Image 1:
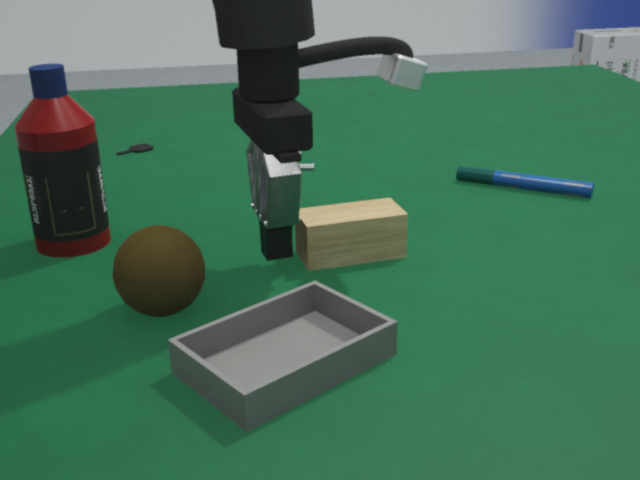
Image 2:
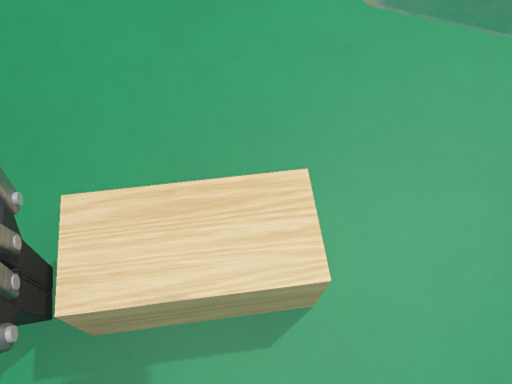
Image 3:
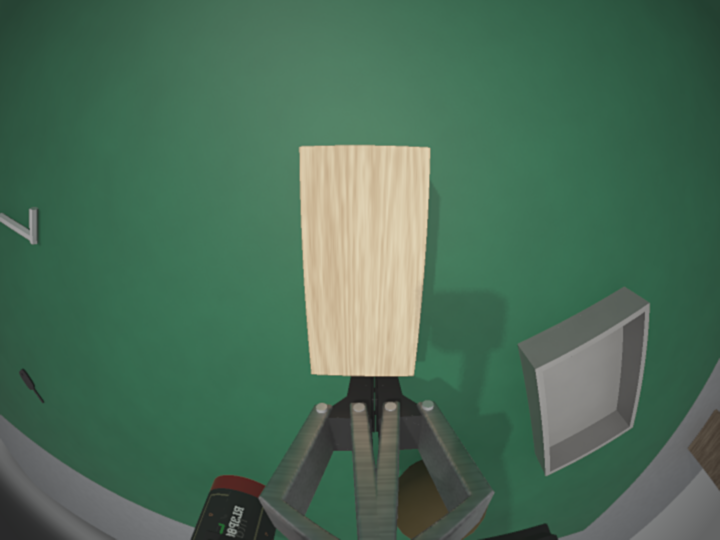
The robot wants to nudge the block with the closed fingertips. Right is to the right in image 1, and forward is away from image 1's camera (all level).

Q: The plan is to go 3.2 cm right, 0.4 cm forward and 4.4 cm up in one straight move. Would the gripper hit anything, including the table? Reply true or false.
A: true
